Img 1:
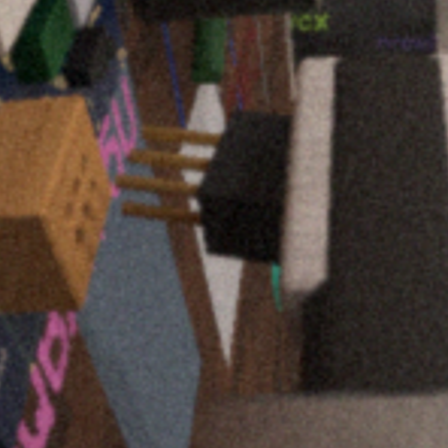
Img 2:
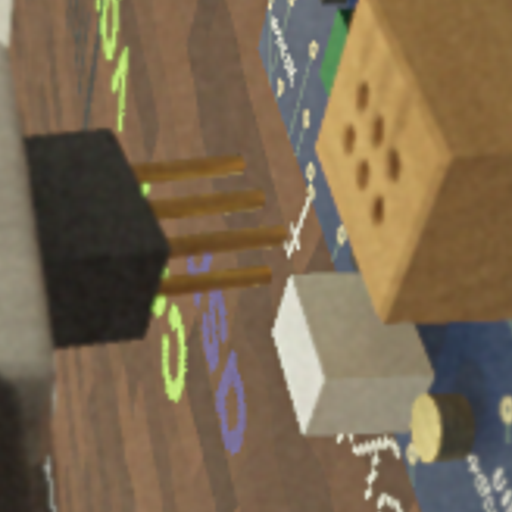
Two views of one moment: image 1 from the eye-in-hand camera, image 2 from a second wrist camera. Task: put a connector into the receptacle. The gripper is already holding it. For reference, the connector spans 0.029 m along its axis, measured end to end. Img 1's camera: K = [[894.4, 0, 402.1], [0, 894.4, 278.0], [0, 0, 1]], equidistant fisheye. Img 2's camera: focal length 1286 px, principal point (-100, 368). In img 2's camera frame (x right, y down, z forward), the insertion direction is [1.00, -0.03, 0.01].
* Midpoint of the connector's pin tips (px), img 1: (133, 169)
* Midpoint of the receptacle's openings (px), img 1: (82, 201)
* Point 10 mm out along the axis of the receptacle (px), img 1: (177, 196)
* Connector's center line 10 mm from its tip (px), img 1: (233, 182)
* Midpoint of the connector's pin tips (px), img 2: (253, 218)
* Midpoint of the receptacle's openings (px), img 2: (369, 152)
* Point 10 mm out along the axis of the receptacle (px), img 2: (212, 156)
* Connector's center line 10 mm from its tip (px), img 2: (109, 234)
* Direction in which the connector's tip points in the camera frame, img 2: [0.98, -0.12, 0.18]
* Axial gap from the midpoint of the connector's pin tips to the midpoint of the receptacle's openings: 6.7 mm
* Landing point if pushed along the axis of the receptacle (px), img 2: (354, 215)
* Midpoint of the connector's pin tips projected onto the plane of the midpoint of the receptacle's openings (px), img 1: (68, 173)
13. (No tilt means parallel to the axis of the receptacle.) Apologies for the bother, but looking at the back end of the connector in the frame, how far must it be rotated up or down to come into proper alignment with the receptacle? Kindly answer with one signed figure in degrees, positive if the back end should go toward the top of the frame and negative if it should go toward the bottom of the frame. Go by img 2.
+4°
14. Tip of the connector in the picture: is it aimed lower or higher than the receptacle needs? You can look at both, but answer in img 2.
higher
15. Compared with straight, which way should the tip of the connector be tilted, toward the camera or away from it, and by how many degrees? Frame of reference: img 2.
Toward the camera, 10°
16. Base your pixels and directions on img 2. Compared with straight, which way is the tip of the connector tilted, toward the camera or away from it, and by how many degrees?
Away from the camera, 10°
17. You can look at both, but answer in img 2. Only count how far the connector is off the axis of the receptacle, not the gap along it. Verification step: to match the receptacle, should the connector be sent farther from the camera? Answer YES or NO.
NO
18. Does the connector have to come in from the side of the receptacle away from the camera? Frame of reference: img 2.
Yes
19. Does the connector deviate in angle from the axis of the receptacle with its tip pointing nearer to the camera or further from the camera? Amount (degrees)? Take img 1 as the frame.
5° further
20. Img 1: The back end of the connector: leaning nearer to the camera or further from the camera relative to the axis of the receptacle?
Nearer
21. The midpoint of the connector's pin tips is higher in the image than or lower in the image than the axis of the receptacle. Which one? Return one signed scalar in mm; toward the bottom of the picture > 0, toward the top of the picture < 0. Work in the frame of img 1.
-2.8
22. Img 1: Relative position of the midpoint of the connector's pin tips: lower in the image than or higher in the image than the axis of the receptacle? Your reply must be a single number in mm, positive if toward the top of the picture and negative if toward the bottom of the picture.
2.8
